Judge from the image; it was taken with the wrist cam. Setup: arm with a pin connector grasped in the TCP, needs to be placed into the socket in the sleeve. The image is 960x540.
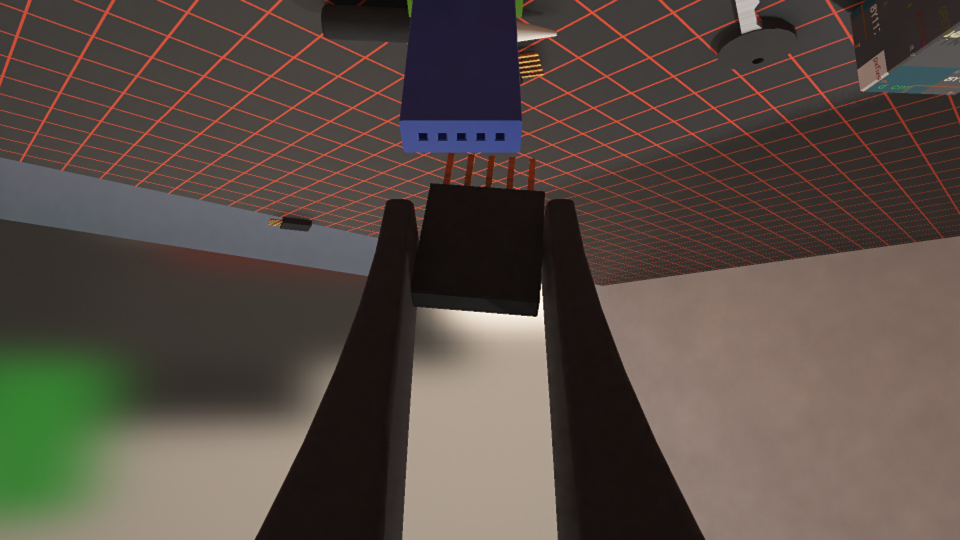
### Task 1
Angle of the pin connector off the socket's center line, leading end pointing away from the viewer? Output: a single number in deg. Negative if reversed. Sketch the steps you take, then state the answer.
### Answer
Leading end at x=491, y=157
20 mm back along its center line: x=480, y=250
If it were straight, that would be at x=493, y=252
The difference has a component of 1.7 px toward the viewer
At about 3.74 px/mm, that's 1.7 / 3.74 = 0.5 mm
Its rear end leans asin(0.5 / 20) = 1° that way, so its leading end points away from the viewer
=> +1
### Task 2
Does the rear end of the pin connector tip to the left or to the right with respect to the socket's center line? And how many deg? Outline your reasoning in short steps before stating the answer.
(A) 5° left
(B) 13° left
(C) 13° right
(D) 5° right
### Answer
Leading end at x=491, y=157
20 mm back along its center line: x=480, y=250
If it were straight, that would be at x=493, y=252
The difference has a component of 12.5 px to the left
At about 6.51 px/mm, that's 12.5 / 6.51 = 1.9 mm
Its rear end leans asin(1.9 / 20) = 5° that way, so its leading end points to the right
=> A
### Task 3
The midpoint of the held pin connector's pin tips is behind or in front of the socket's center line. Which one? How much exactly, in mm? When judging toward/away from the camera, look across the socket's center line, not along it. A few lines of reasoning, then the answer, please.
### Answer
Leading end at x=491, y=157, socket at x=461, y=137
Gap along the axis ≈ 6.7 mm
Pushed straight in, it lands at x=491, y=130
Its miss has a component of 6.8 px toward the viewer
Scale that way ≈ 4.13 px/mm
Offset = 6.8 / 4.13 = 1.6 mm
=> in front, 1.6 mm
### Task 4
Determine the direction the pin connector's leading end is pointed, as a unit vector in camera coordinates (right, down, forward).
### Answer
[0.10, -0.82, 0.56]
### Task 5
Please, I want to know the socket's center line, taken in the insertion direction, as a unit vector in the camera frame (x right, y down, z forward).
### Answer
[0.00, -0.84, 0.55]
